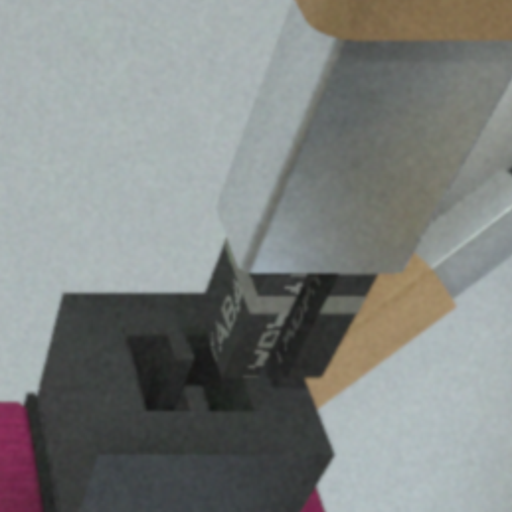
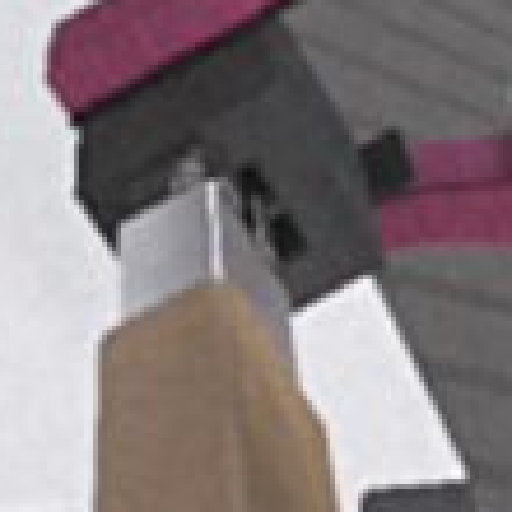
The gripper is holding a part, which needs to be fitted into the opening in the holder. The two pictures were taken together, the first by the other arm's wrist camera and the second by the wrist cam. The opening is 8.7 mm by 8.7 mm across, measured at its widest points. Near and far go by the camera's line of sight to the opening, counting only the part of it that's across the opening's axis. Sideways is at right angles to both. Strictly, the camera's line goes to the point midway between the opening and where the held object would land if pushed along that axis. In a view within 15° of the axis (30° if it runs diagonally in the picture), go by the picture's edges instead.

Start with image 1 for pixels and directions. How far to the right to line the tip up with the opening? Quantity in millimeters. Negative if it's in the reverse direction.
-4.1

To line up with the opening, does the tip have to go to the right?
No

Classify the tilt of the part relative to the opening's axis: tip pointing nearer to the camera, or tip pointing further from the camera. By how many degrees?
0°

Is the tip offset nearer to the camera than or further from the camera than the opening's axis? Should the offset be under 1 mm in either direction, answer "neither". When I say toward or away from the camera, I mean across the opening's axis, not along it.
Further

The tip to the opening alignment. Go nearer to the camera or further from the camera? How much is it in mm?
Nearer, 2.6 mm

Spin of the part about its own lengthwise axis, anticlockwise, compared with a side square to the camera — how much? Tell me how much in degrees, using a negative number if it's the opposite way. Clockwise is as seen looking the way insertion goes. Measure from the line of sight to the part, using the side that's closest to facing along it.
31
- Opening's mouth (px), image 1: (190, 368)
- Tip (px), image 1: (257, 344)
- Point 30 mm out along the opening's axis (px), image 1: (326, 33)
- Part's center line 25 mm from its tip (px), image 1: (386, 66)
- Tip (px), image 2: (200, 200)
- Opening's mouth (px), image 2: (232, 232)
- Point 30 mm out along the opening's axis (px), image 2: (252, 427)
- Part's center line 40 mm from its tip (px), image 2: (220, 478)
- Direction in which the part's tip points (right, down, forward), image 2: [-0.10, -0.40, 0.91]
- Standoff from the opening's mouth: 2.5 mm
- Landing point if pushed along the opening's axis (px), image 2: (199, 187)
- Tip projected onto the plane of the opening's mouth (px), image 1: (247, 366)

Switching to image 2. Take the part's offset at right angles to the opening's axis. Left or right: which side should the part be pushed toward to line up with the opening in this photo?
right

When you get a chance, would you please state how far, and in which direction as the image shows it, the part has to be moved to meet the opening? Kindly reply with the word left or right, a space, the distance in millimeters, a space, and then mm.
right 2.3 mm
